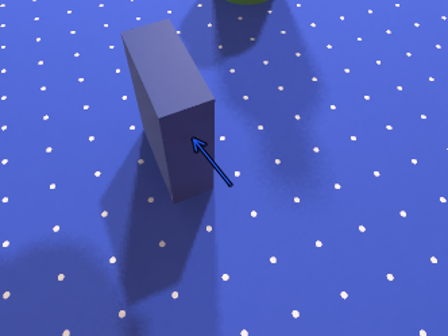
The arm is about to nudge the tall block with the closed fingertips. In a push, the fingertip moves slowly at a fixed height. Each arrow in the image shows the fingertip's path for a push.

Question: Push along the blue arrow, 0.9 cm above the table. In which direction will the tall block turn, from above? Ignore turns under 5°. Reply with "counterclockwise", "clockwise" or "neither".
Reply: neither
